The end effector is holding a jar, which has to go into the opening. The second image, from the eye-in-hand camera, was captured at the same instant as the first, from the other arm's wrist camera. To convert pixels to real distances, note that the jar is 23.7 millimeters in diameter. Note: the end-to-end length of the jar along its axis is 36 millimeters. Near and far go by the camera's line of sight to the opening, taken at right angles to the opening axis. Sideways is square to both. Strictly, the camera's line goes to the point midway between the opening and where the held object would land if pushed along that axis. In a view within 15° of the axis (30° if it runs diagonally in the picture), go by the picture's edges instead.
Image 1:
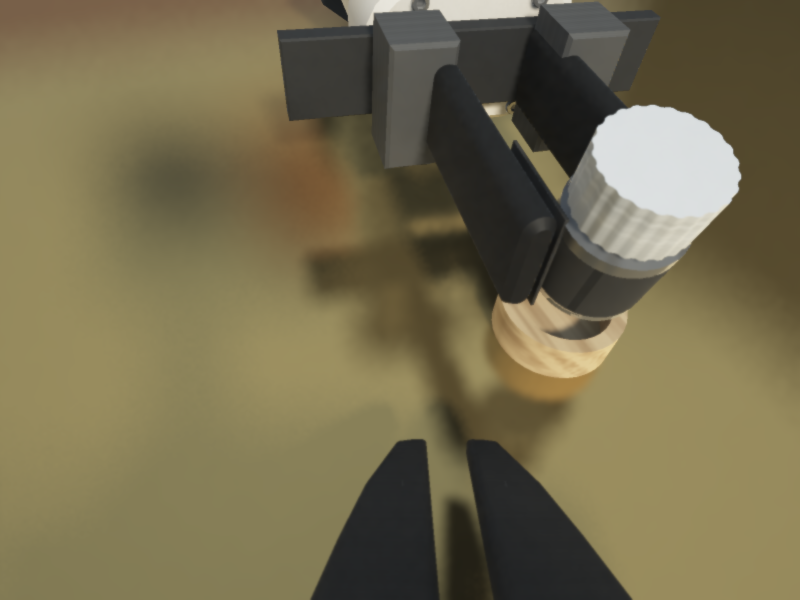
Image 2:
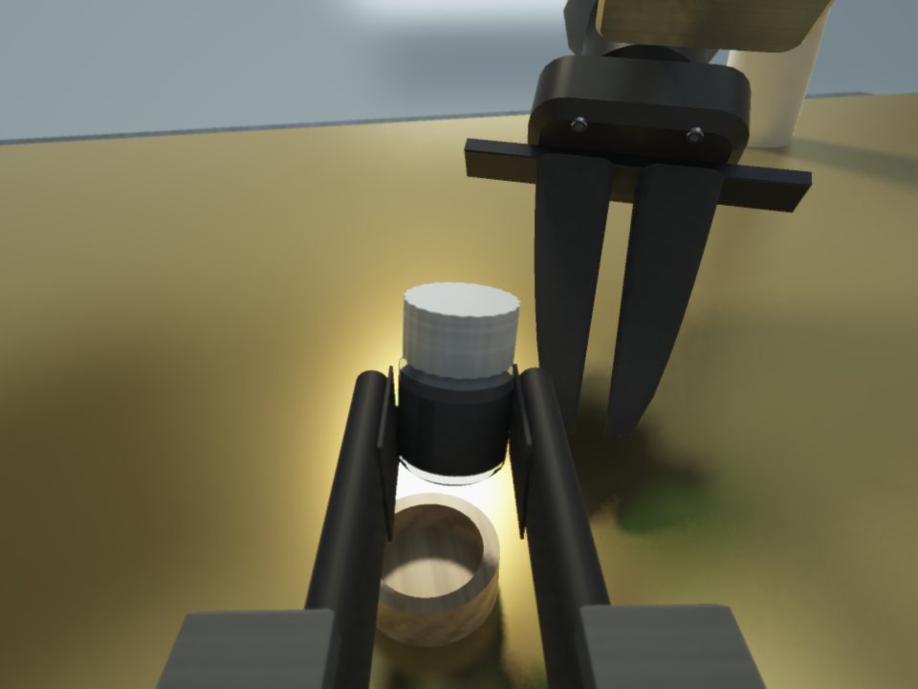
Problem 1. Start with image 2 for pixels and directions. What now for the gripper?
Tilt the jar's top 5° to the left and 11° toward the viewer, pivoting on its bottom. Shift the jar 6 mm to the left and 7 mm toward the viewer. Then push it straight in.
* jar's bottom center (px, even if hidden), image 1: (583, 275)
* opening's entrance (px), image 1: (563, 299)
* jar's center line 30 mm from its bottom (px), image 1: (646, 185)
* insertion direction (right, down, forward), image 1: [-0.06, 0.62, 0.78]
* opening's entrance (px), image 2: (427, 546)
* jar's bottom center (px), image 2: (450, 459)
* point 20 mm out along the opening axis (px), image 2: (423, 483)
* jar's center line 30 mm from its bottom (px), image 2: (459, 329)
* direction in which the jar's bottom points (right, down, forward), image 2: [-0.06, 0.93, 0.37]
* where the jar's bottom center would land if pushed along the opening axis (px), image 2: (451, 519)
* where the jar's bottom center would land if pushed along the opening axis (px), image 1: (556, 326)
